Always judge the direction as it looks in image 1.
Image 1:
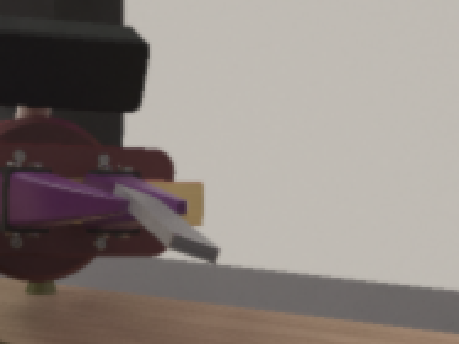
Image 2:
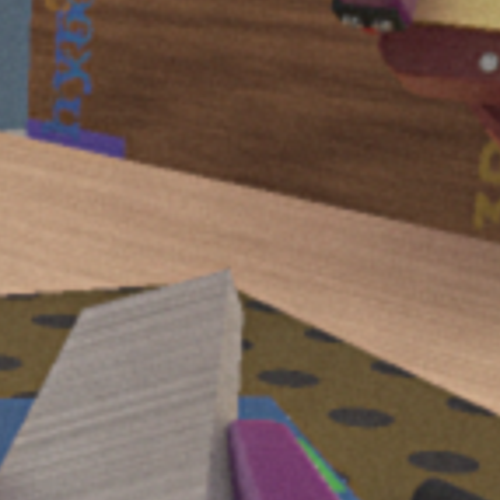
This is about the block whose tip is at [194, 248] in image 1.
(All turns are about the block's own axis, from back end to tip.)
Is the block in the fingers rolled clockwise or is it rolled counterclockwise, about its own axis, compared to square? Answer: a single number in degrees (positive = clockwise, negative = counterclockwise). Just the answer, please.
17
